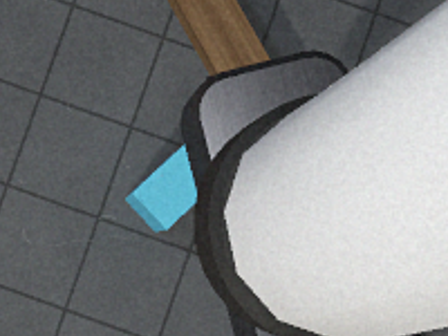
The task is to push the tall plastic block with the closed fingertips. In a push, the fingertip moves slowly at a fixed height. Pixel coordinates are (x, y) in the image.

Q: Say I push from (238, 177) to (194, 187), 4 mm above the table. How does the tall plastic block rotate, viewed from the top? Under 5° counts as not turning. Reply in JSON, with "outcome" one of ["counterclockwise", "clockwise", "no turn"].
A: {"outcome": "no turn"}

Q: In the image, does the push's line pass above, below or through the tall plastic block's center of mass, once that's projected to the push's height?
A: Through it

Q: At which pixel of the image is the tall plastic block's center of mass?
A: (169, 190)

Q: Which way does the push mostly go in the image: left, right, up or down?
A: left
